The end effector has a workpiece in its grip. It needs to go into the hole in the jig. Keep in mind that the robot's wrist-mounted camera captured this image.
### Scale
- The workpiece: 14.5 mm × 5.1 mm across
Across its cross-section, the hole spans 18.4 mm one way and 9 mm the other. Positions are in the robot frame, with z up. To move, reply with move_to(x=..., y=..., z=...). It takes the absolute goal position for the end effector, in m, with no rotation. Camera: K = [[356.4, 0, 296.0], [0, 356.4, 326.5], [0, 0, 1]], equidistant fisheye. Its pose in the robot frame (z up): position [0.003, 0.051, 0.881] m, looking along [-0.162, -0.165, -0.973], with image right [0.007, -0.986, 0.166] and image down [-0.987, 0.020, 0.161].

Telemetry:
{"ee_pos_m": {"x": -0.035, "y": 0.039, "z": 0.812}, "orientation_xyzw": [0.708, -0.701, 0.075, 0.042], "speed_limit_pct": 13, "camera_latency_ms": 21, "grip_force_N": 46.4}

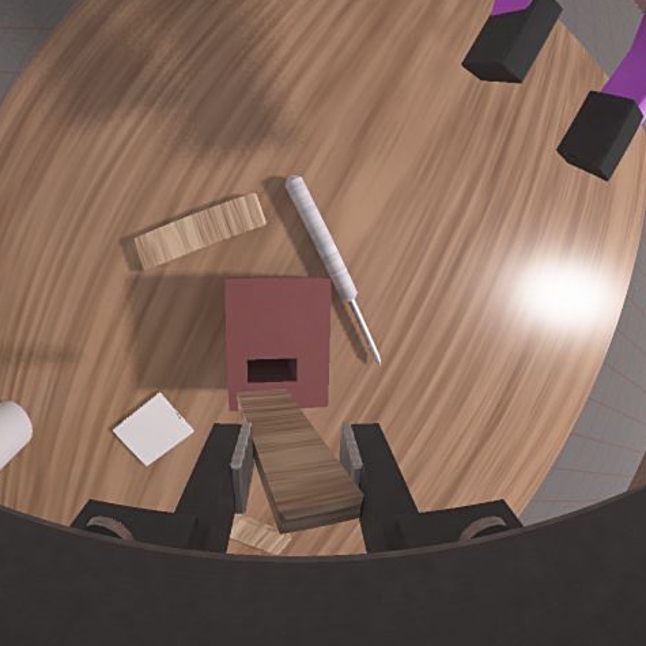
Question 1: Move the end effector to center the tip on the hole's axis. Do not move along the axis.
move_to(x=-0.035, y=0.033, z=0.812)
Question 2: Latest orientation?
[0.708, -0.701, 0.075, 0.042]
